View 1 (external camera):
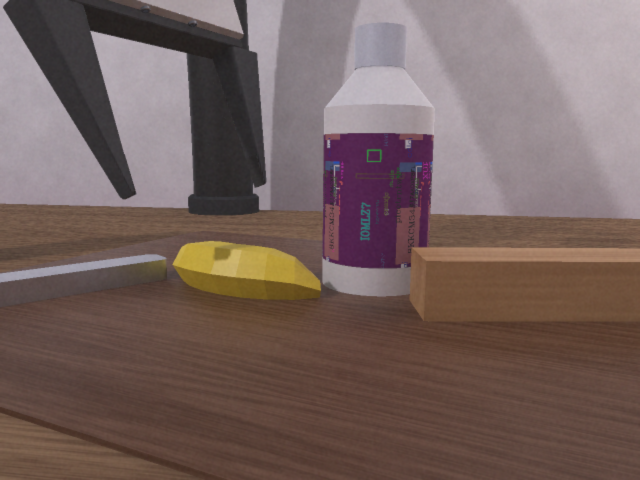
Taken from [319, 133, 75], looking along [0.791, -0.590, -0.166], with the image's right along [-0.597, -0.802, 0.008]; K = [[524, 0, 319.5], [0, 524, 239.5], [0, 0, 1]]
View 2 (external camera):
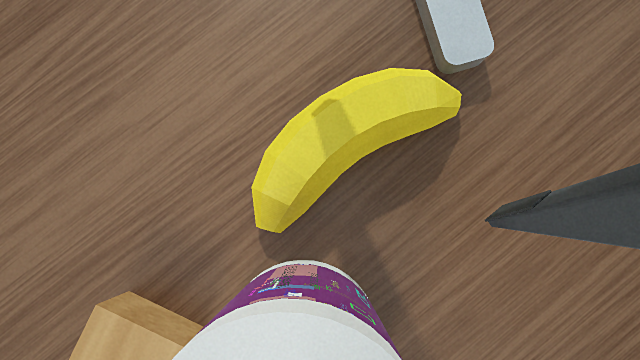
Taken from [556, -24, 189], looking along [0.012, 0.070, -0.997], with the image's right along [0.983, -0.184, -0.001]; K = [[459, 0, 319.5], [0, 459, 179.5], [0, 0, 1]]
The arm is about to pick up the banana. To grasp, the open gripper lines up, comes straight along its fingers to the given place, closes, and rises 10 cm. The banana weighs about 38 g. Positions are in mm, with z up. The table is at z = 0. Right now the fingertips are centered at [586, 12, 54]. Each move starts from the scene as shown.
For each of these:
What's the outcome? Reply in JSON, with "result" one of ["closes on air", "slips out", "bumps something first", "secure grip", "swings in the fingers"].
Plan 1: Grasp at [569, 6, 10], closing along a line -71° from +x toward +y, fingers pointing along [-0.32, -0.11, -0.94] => {"result": "secure grip"}
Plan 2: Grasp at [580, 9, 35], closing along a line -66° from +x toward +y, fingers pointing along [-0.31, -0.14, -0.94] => {"result": "closes on air"}
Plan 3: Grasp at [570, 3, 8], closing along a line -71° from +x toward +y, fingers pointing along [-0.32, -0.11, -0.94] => {"result": "secure grip"}
